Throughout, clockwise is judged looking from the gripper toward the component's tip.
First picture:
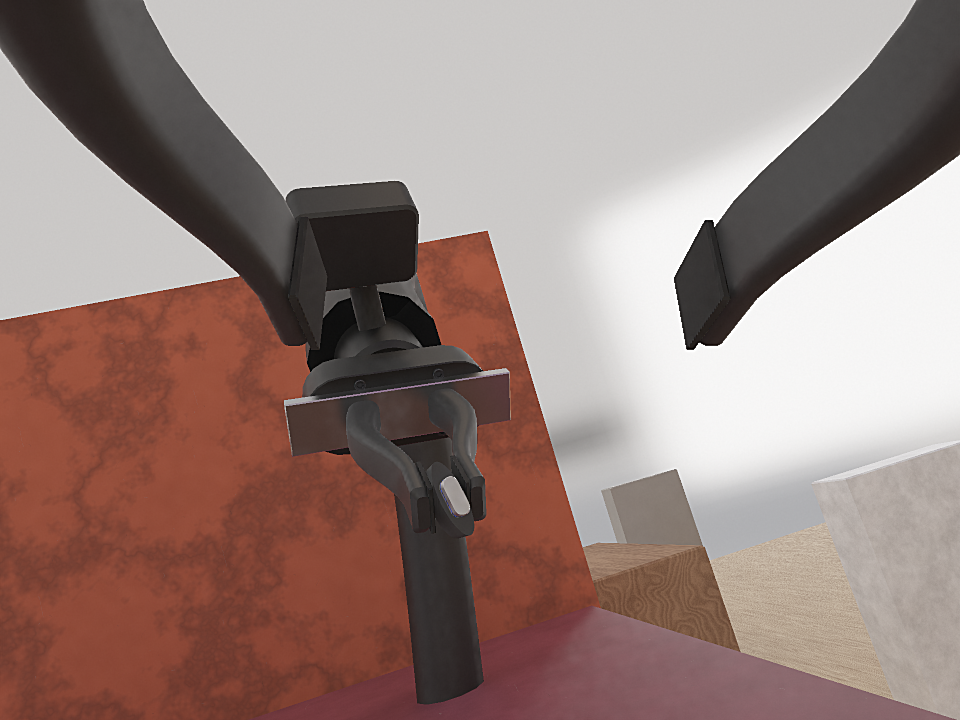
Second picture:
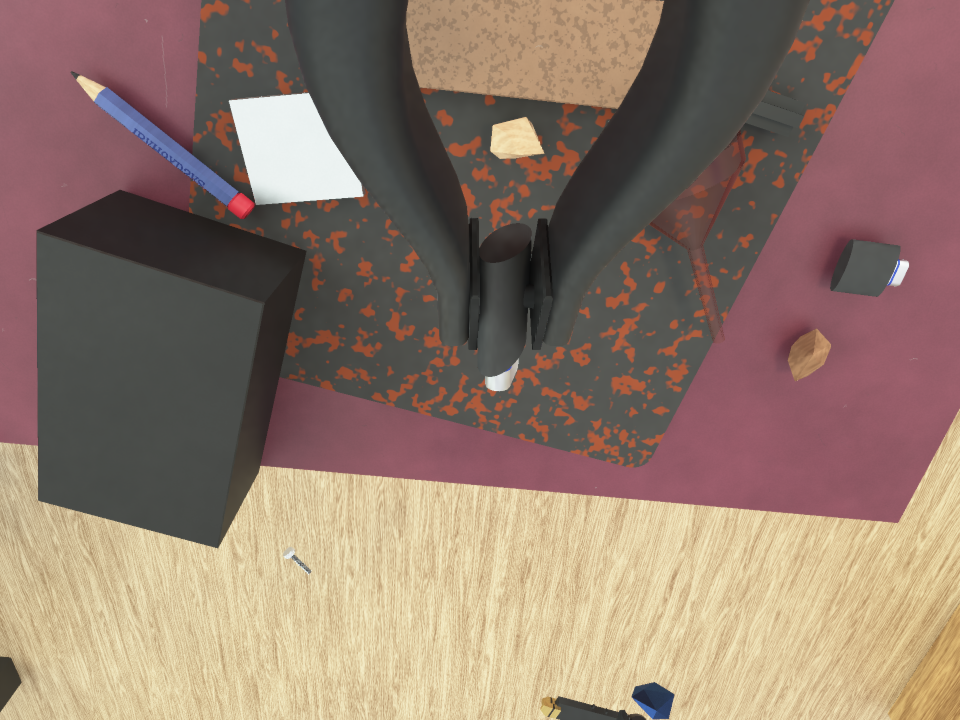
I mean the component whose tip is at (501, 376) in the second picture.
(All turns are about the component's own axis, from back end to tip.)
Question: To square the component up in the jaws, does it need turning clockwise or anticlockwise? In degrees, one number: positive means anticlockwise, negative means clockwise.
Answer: 16
